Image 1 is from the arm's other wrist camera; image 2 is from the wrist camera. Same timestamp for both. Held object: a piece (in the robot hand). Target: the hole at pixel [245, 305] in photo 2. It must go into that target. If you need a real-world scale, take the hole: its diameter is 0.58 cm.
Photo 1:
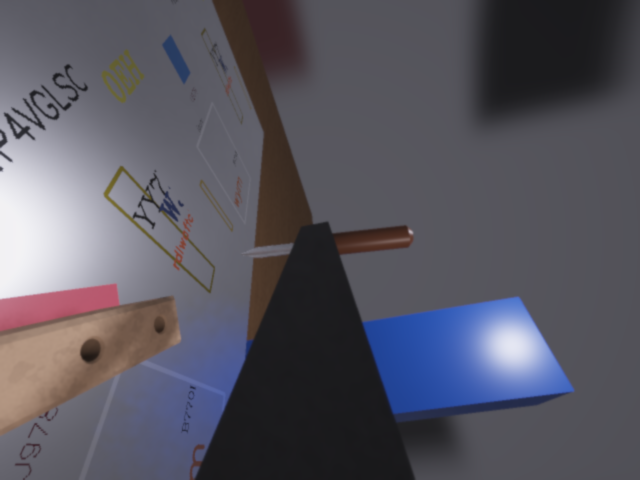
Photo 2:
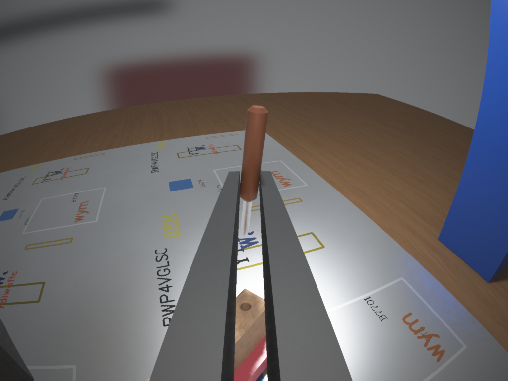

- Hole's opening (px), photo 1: x=161, y=324
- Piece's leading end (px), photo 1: x=241, y=254
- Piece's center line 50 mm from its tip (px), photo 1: x=351, y=242
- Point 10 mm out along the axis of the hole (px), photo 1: x=187, y=319
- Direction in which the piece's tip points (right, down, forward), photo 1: [-0.99, 0.11, 0.05]
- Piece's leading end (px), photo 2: x=243, y=235
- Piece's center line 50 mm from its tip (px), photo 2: x=252, y=157
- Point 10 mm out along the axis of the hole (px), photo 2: x=245, y=294
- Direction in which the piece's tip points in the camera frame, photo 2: [-0.10, 0.87, 0.49]
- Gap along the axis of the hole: 22.6 mm
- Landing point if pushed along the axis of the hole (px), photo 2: x=244, y=262
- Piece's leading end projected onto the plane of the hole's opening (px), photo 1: x=194, y=263
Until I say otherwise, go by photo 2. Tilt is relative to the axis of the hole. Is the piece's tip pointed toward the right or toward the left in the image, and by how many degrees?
Toward the left, 5.7°
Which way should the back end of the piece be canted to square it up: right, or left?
It should be canted left.
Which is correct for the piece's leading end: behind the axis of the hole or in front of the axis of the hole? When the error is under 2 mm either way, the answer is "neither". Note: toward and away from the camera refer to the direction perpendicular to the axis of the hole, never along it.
Behind
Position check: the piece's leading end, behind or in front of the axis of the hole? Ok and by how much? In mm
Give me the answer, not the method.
Behind, 34.7 mm
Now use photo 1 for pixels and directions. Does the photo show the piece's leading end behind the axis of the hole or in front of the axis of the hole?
Behind
